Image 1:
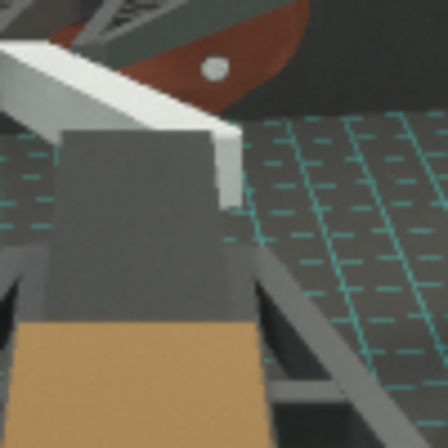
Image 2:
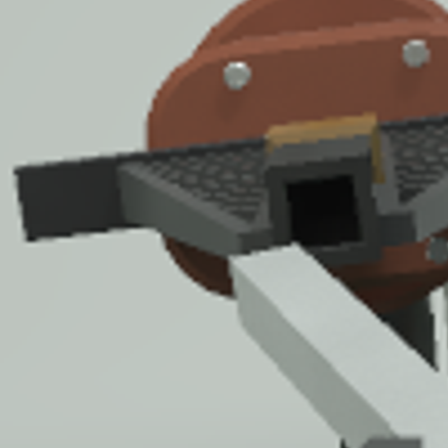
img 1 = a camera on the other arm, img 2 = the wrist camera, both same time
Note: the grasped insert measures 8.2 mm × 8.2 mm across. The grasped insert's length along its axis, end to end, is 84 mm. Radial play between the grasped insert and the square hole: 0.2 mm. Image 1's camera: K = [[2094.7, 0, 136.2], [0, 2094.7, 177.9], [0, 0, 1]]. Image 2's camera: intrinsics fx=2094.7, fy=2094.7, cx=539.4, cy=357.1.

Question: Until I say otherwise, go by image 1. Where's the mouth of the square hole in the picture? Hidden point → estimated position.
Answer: x=136, y=199

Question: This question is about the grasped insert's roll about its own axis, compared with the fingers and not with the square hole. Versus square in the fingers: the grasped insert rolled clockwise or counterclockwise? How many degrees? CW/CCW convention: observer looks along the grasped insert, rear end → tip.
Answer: 6.9° counterclockwise

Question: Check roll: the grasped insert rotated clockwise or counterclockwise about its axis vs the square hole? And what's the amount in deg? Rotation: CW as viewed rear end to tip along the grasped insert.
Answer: 1.5° counterclockwise

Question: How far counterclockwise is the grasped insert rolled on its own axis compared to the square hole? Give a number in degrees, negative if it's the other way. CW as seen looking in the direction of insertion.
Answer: +1.5

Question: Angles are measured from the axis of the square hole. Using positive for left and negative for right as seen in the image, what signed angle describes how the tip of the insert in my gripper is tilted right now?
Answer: -16.8°

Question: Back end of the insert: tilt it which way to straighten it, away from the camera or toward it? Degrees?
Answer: Toward the camera, 10.1°

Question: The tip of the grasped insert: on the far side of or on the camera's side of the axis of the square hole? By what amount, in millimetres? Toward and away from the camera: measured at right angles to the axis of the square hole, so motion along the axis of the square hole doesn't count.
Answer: 5.6 mm to the far side

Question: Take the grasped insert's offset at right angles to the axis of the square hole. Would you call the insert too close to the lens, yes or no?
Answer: No

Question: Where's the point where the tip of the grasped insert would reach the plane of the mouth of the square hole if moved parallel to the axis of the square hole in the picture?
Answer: x=212, y=253

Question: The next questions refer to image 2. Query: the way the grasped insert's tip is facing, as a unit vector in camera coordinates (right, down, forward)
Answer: [-0.38, -0.30, 0.88]

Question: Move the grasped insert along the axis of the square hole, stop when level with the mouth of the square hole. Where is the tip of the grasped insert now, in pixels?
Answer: x=274, y=262

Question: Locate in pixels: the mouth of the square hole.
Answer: x=323, y=214

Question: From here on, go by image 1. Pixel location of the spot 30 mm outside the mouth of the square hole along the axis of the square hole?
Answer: x=136, y=93

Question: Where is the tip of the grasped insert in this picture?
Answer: x=205, y=172

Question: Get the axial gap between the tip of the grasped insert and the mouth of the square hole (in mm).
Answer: 20.7

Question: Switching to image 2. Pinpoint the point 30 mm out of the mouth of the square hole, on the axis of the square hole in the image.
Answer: x=318, y=240

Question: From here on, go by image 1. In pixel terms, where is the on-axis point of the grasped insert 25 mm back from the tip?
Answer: x=136, y=135

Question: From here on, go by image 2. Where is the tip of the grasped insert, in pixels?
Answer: x=267, y=283
